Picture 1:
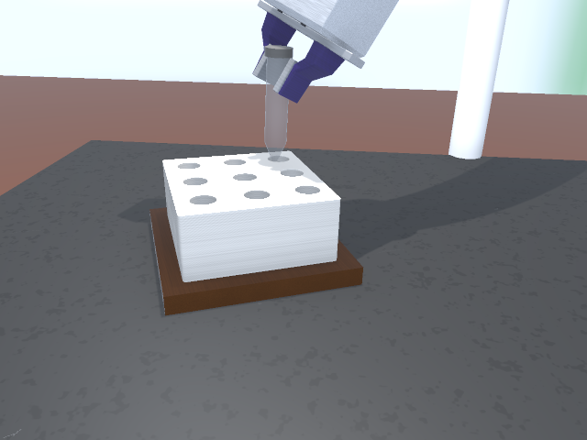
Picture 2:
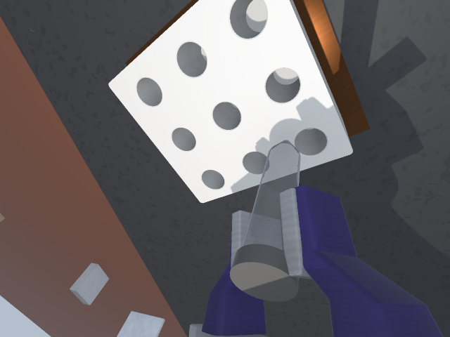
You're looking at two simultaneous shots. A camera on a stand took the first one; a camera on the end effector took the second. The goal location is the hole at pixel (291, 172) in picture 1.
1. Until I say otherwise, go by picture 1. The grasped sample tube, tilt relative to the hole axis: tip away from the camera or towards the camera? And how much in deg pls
1 degree away
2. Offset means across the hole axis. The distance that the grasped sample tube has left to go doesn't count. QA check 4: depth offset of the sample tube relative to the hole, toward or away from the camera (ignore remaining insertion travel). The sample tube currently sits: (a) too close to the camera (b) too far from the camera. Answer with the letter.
b
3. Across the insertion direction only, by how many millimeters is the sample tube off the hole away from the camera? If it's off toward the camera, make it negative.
+25.0 mm
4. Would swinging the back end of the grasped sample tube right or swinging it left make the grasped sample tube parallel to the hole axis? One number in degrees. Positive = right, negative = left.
-2
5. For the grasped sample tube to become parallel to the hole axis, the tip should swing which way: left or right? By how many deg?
2 degrees right
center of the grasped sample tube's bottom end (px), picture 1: (274, 160)
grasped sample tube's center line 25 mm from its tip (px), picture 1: (275, 133)
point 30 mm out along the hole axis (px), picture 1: (292, 139)
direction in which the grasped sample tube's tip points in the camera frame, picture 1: [-0.05, 0.90, 0.43]
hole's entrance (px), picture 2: (255, 163)
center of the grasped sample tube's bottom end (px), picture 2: (286, 143)
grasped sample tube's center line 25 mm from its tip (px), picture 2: (282, 163)
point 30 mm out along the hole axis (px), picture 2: (247, 188)
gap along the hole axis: 2.8 mm
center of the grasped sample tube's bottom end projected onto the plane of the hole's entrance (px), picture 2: (286, 141)
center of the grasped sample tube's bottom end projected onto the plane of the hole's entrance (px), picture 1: (274, 163)
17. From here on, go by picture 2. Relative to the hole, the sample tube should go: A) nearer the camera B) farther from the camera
B
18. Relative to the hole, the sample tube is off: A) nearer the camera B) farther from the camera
A
